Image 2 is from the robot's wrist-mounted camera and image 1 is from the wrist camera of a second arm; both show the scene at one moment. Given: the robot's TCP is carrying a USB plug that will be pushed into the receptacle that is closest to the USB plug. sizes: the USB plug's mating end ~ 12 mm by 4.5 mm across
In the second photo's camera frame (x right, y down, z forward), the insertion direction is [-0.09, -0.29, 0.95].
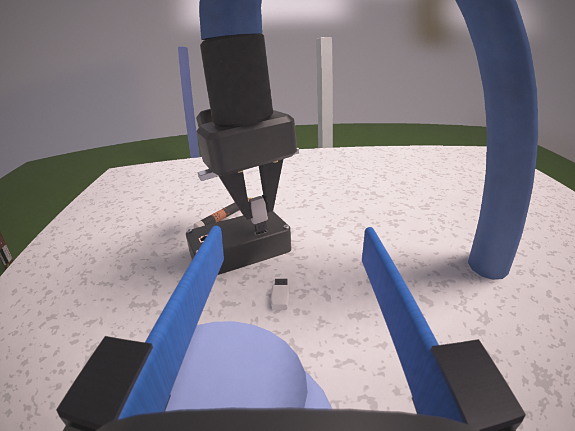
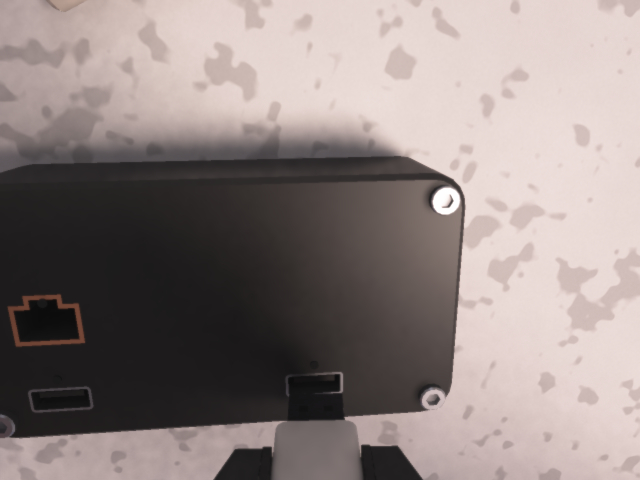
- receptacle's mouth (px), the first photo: [260, 232]
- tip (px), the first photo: [261, 230]
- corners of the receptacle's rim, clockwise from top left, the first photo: [254, 232], [265, 229], [267, 231], [256, 234]
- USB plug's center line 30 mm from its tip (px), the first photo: [257, 205]
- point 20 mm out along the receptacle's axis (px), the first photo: [259, 215]
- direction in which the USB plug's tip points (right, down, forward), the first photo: [0.10, 0.86, 0.50]
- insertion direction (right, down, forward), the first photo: [0.04, 0.88, 0.47]
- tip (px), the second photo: [315, 401]
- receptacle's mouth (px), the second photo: [314, 384]
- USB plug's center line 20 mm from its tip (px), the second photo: [316, 466]
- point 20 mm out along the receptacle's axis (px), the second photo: [322, 442]
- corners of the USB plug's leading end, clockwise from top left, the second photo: [289, 393], [342, 392], [342, 409], [289, 410]
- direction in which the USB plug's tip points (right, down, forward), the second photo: [-0.02, -0.30, 0.95]
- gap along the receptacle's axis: 3.8 mm
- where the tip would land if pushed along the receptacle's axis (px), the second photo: [314, 391]
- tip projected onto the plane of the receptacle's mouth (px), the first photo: [261, 233]
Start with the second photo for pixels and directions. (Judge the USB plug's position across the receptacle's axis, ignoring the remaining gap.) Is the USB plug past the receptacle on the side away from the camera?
Yes
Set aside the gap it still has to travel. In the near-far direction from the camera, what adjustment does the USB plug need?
Move it nearer the camera.
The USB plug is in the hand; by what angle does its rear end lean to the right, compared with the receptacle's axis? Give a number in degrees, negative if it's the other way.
-4.3
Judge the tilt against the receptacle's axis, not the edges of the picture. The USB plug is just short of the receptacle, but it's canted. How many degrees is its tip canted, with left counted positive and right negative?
-4.3°
